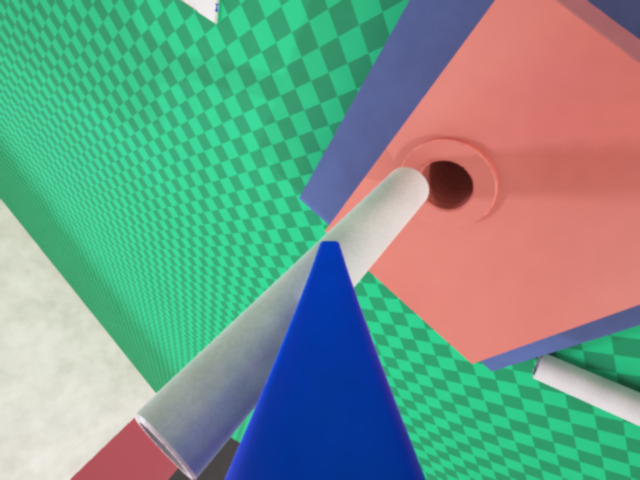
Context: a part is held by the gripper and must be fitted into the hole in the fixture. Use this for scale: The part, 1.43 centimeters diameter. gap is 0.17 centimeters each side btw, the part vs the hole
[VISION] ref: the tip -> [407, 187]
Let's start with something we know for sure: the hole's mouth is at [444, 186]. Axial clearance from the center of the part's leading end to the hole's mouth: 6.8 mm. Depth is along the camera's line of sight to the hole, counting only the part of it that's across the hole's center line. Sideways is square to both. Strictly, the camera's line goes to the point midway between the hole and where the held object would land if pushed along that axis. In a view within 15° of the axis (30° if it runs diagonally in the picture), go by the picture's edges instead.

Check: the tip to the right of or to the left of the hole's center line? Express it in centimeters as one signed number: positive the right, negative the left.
-0.9

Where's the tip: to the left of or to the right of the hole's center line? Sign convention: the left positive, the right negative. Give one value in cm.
0.9

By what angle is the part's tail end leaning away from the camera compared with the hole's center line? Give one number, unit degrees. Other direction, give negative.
0

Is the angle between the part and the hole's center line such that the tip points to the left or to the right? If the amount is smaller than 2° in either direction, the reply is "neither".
neither

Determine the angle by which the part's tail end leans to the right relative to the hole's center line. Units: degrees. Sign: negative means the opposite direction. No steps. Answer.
-1

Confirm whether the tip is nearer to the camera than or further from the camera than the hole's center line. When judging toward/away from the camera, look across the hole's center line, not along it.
Further

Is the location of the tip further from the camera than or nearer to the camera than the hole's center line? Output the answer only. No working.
Further

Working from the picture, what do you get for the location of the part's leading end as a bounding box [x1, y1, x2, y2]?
[387, 167, 428, 206]

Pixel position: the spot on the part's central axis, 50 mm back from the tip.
[320, 279]

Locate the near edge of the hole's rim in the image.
[461, 167]

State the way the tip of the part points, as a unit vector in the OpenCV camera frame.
[0.57, -0.52, 0.63]

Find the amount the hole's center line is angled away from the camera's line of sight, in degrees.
32°

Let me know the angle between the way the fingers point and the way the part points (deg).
33°

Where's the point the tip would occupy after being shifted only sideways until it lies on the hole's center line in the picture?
[436, 196]

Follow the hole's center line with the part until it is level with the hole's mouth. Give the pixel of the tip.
[415, 178]
